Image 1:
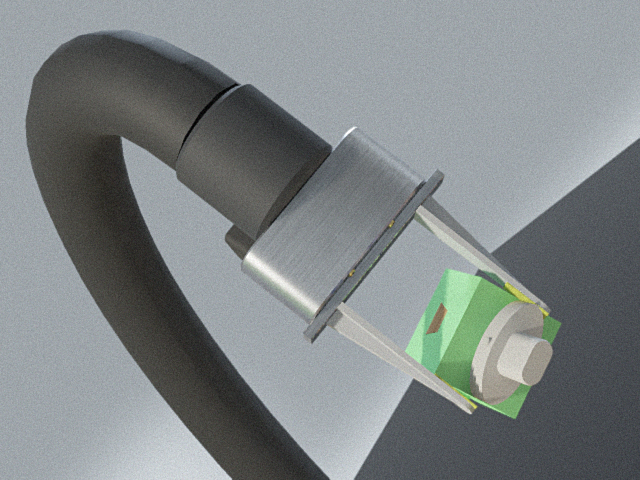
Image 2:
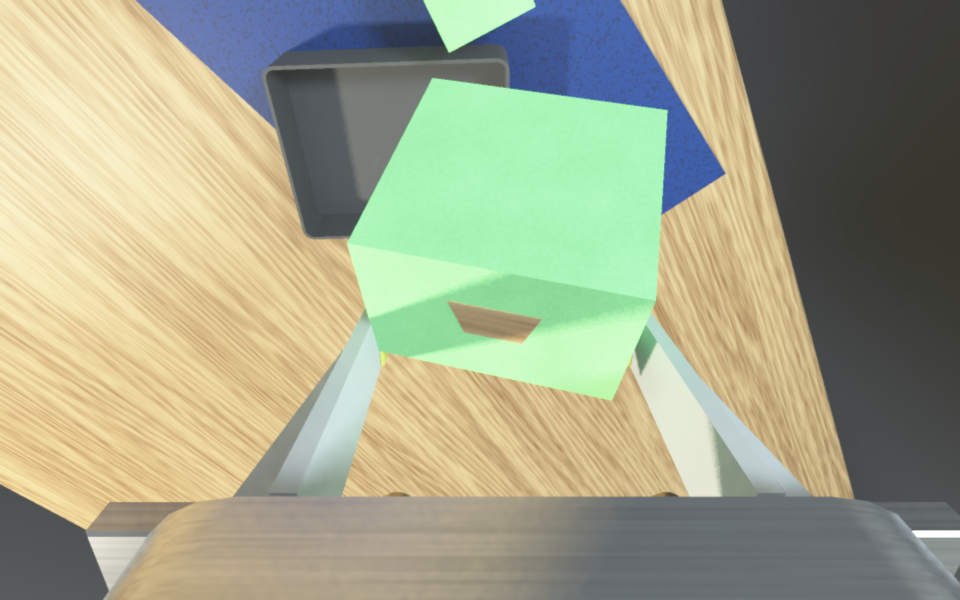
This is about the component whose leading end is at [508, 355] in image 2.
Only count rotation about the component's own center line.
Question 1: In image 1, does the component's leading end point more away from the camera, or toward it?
toward
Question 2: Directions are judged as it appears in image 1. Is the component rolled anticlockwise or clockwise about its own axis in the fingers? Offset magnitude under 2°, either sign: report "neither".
anticlockwise
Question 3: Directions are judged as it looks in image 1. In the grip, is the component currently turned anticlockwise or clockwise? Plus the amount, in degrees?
13.5° anticlockwise
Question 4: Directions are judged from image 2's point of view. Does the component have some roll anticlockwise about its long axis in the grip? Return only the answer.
no
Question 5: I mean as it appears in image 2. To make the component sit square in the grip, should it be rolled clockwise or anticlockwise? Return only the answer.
anticlockwise
